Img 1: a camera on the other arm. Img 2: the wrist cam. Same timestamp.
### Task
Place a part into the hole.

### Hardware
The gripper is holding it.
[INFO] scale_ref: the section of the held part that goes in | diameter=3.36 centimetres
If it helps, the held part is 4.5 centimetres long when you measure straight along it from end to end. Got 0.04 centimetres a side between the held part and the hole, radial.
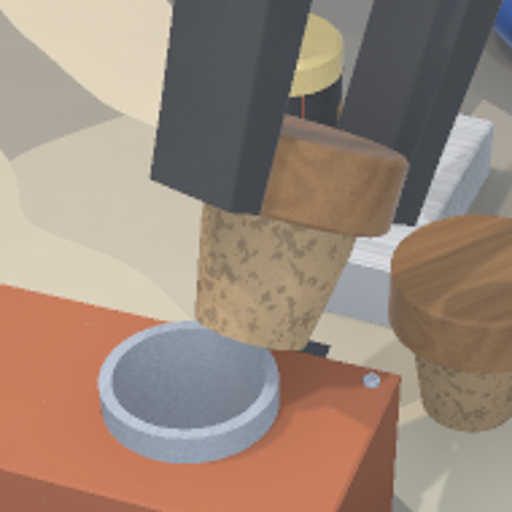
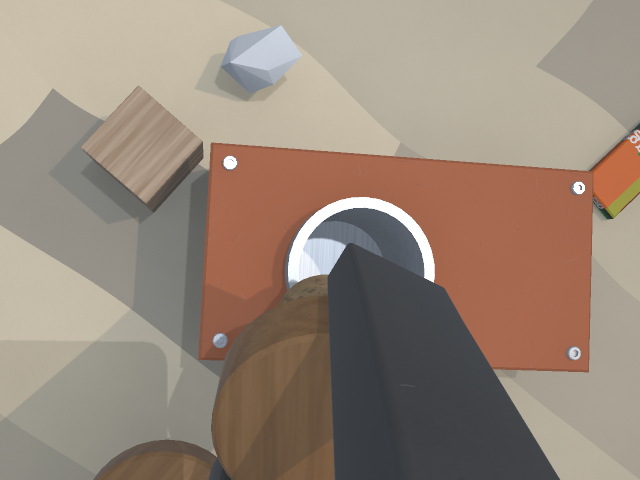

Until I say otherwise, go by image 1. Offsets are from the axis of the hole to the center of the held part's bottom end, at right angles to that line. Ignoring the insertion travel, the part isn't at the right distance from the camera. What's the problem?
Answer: It's too far from the camera.
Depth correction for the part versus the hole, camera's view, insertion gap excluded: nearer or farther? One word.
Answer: nearer
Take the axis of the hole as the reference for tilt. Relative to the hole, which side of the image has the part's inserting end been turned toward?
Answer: Left
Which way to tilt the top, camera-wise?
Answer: Toward the camera.
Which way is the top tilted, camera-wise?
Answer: Away from the camera.
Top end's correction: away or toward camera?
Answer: toward
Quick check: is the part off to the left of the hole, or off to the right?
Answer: It's off to the right.
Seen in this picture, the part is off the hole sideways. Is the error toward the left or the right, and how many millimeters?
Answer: Toward the right, 14.3 mm
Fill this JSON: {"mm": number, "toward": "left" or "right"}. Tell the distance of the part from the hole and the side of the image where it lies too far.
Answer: {"mm": 14.3, "toward": "right"}
